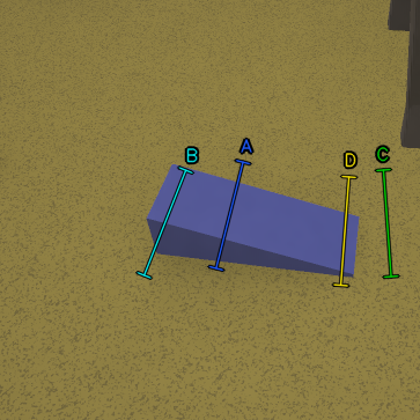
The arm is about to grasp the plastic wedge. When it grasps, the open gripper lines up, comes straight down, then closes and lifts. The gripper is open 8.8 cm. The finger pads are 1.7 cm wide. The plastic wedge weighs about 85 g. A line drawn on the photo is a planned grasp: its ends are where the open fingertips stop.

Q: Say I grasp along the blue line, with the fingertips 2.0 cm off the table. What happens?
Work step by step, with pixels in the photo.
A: Open fingertips: (216, 268) and (243, 162)
Way in: clear.
The fingers overlap it by 0.4 cm from their tips.
Width at the pads: 4.6 cm
Once gripped, the pads press on it about 5° from head-on.
Weight: about 85 g
Center of mass: (234, 221), 0.3 cm horizontally from the middle of where it's gripped
The pads can hold that.
Answer: It's held firmly, and lifts cleanly.
